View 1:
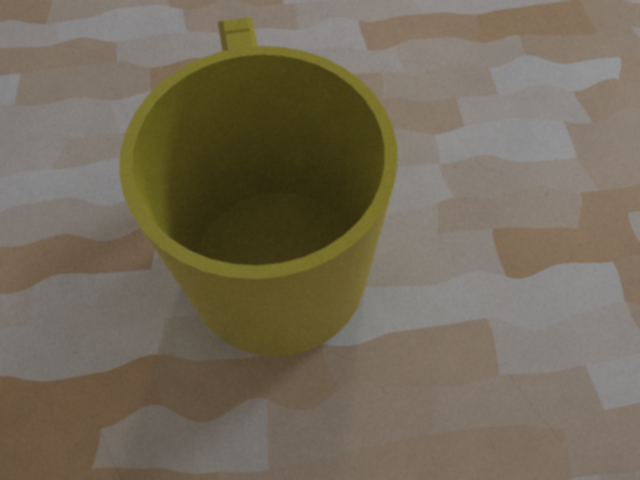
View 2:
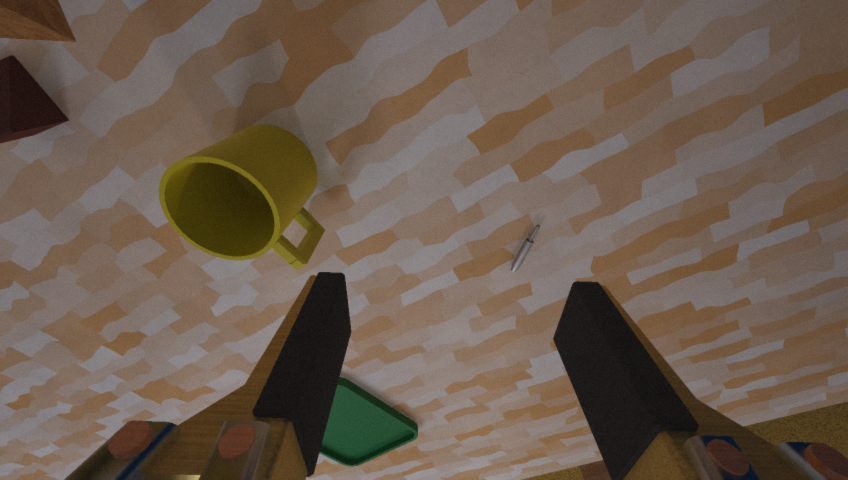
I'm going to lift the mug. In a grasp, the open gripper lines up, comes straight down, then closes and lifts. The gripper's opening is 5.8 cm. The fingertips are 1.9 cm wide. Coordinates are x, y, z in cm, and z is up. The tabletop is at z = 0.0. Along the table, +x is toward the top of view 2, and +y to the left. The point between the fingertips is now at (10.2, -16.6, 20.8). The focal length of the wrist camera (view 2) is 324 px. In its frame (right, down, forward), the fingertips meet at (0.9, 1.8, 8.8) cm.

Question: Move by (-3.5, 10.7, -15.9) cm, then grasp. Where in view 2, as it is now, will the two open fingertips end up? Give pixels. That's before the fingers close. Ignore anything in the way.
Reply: (256, 191) and (333, 194)

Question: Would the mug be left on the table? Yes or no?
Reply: No

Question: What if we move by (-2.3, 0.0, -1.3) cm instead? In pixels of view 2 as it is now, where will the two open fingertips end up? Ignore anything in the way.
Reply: (364, 327) and (533, 333)

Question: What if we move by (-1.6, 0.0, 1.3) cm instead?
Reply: (345, 385) and (565, 392)

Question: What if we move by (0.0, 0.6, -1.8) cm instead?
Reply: (343, 264) and (524, 271)

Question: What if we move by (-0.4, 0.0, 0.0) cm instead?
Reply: (350, 316) and (557, 323)
